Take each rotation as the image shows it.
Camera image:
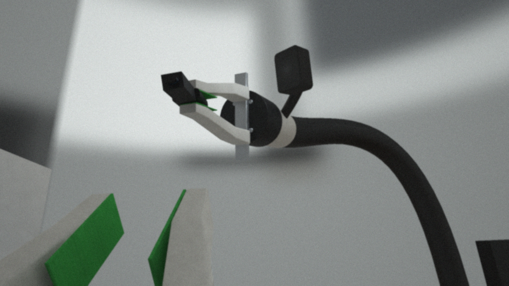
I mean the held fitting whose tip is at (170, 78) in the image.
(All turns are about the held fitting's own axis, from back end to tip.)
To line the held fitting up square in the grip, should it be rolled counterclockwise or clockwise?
Clockwise
